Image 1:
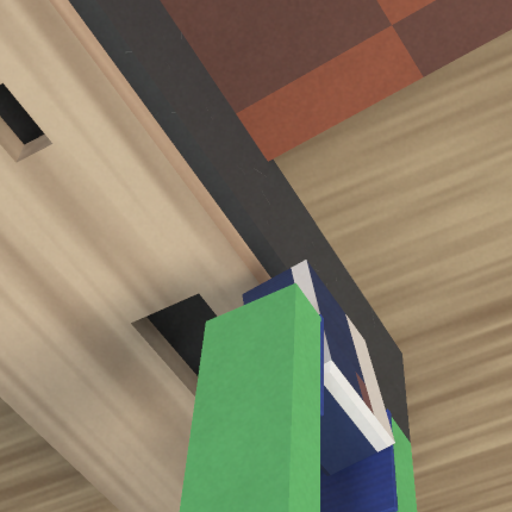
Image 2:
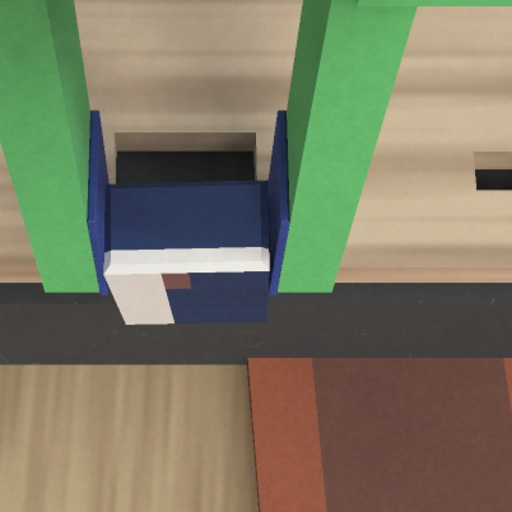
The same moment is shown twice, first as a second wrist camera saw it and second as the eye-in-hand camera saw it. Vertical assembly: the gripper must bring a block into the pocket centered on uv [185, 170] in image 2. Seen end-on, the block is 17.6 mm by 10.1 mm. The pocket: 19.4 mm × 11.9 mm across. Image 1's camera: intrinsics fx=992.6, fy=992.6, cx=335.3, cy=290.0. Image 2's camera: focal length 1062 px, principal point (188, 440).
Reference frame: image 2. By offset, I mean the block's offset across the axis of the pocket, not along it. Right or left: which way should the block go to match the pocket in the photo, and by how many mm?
Left, 1.5 mm

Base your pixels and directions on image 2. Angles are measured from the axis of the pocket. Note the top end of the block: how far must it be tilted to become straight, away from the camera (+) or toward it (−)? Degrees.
8.5°

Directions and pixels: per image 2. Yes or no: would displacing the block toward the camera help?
No

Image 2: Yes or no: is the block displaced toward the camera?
Yes

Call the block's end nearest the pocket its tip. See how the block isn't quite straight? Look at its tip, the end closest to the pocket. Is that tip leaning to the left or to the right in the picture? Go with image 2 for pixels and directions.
Right

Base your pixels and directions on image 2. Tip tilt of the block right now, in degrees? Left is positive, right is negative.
-3.3°
